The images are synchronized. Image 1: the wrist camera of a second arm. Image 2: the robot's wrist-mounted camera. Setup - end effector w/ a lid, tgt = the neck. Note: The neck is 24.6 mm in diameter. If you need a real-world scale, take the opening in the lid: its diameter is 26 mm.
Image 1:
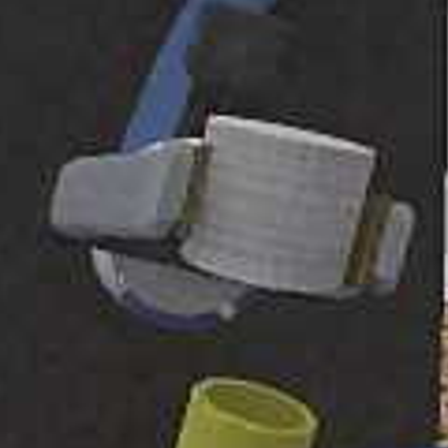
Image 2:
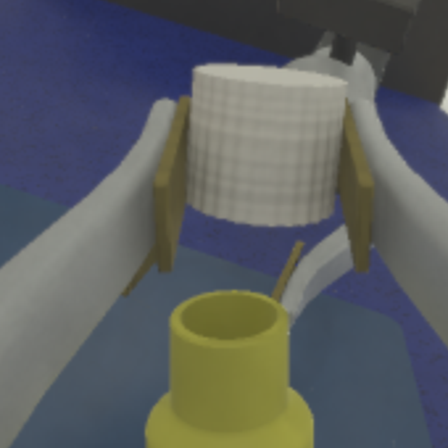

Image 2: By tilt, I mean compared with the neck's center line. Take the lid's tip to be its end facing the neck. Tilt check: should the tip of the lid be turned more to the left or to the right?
right
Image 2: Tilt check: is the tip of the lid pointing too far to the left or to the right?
left
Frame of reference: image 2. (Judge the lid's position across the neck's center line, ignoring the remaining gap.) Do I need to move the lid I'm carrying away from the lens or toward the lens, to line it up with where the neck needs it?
I need to move it away from the lens.
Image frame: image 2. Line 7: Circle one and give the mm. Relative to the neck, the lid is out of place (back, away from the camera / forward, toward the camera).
Forward, toward the camera, 3.5 mm
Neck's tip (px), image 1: (256, 404)
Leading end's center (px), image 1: (262, 267)
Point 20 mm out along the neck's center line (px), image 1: (288, 306)
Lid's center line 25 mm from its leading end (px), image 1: (292, 134)
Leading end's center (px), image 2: (259, 200)
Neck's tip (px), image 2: (229, 315)
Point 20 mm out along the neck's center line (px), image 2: (228, 220)
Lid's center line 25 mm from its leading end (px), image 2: (270, 75)
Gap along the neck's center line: 25.2 mm
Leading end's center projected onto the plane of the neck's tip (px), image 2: (259, 322)
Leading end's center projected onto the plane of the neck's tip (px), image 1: (223, 391)
